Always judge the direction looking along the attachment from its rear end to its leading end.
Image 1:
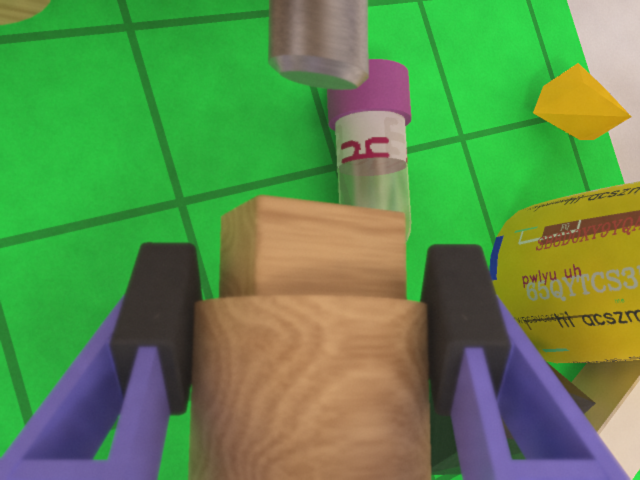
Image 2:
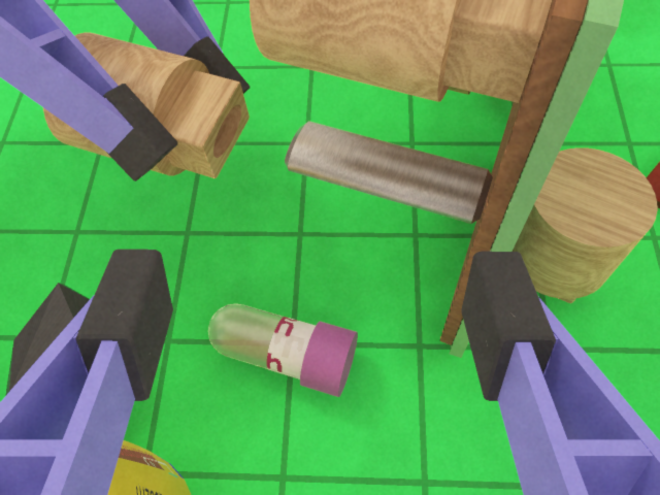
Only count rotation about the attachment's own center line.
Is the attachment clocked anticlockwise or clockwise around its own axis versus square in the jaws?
Clockwise
